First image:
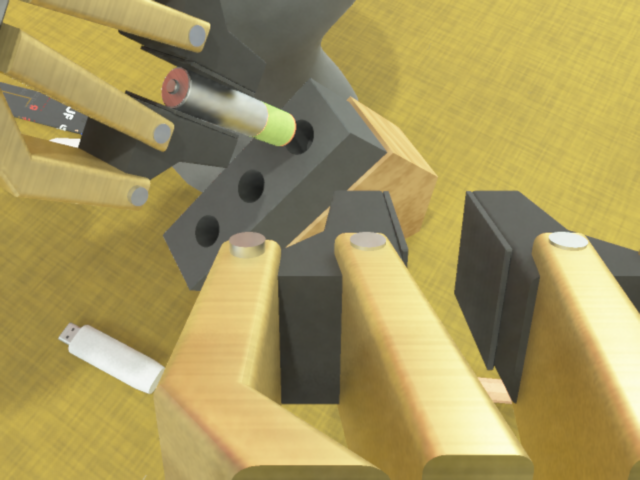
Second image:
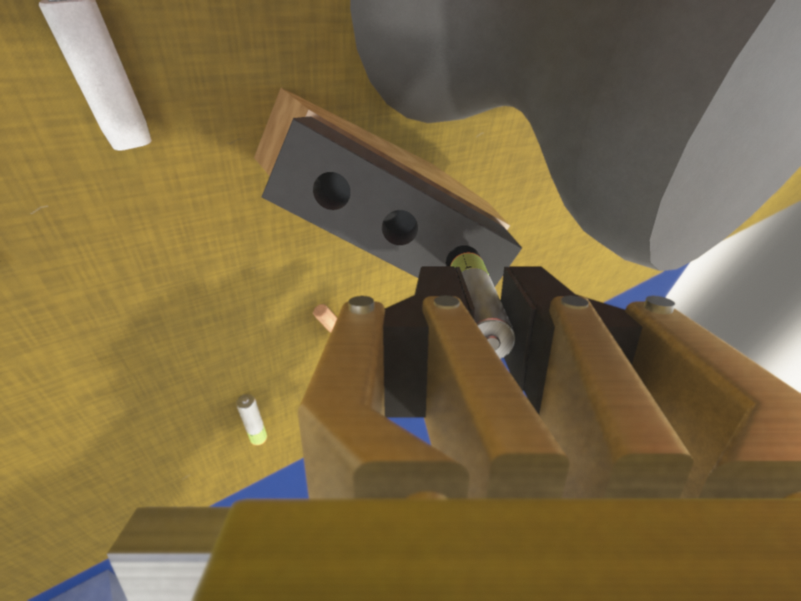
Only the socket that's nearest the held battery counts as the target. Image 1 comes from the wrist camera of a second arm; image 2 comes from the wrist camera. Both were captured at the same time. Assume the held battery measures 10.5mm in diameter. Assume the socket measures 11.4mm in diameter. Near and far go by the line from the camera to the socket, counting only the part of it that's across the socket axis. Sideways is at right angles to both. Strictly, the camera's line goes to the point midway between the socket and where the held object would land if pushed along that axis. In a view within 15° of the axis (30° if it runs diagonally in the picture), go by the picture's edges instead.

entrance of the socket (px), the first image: (299,137)
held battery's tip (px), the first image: (282,129)
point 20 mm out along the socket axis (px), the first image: (260,119)
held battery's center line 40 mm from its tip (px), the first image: (186,92)
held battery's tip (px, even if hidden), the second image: (467,268)
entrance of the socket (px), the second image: (463,262)
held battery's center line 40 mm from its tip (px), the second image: (487,332)
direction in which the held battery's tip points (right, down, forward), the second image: [0.03, -0.42, 0.91]
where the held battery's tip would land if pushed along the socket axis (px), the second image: (463,259)
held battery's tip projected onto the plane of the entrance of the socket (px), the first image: (297,136)

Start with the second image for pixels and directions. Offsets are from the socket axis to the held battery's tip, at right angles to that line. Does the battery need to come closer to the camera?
No.

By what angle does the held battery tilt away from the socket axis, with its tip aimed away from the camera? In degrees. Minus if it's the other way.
1

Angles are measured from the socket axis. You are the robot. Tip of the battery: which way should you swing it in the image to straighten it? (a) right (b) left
b
